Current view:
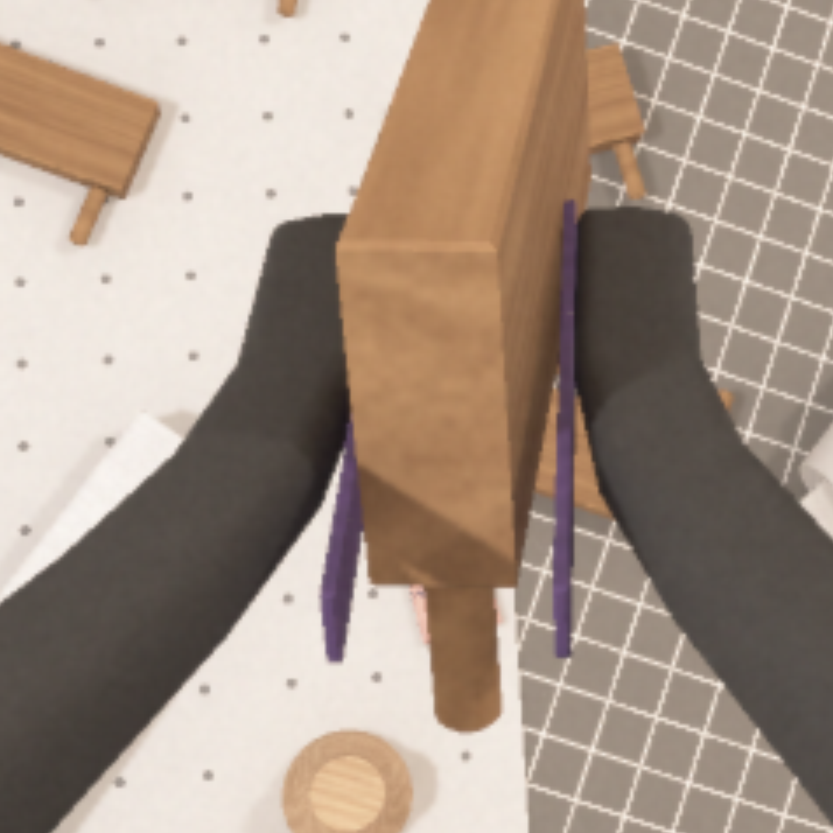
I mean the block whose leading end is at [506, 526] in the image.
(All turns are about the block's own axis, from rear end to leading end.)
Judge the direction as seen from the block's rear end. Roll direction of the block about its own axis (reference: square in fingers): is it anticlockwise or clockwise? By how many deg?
5 degrees clockwise

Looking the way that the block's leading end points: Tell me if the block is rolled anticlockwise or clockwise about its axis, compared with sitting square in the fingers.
Clockwise

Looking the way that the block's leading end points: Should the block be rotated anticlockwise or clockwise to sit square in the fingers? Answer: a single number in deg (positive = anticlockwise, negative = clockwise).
5

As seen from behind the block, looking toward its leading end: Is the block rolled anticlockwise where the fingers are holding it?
No
